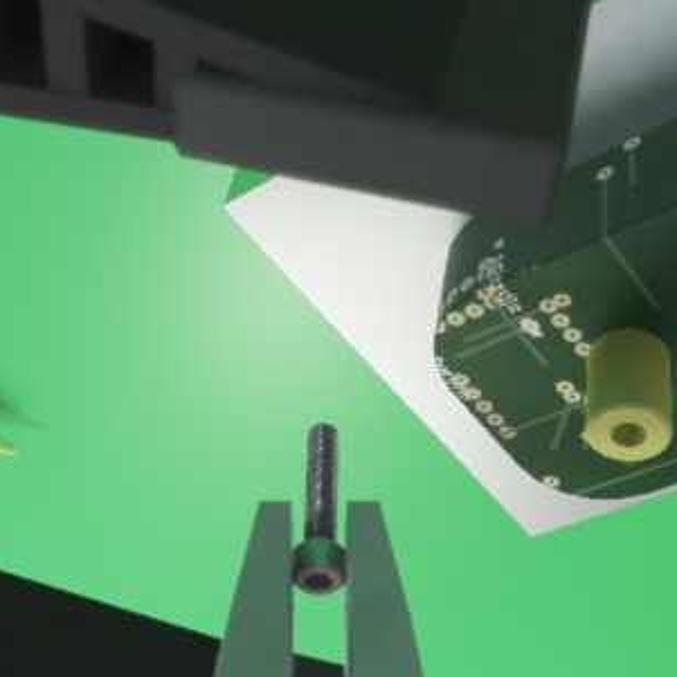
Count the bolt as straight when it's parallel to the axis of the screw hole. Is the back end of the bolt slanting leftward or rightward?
It slants rightward.
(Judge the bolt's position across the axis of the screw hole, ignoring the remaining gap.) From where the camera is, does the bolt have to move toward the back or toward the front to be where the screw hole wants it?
back
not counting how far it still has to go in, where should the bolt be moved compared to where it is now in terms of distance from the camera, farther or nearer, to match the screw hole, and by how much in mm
farther, 3 mm
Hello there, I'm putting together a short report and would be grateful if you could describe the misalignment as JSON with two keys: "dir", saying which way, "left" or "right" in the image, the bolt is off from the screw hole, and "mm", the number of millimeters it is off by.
{"dir": "left", "mm": 29}
